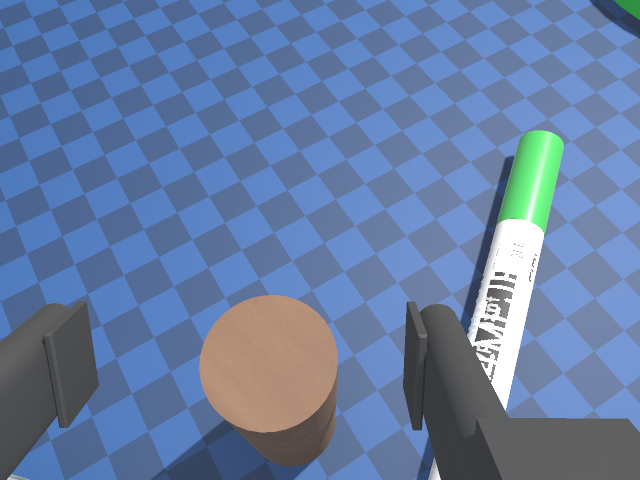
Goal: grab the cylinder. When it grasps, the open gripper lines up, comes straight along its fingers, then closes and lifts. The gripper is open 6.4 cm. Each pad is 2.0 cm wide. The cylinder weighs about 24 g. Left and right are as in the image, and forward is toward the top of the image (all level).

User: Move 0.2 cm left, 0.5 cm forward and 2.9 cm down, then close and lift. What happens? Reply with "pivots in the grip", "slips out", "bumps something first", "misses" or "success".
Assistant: success

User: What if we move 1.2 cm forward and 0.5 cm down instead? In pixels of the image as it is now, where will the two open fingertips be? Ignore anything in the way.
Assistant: (112, 296) and (397, 297)

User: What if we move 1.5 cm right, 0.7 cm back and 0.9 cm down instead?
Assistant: (171, 387) and (470, 389)

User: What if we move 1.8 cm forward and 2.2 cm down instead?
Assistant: (140, 300) and (389, 301)
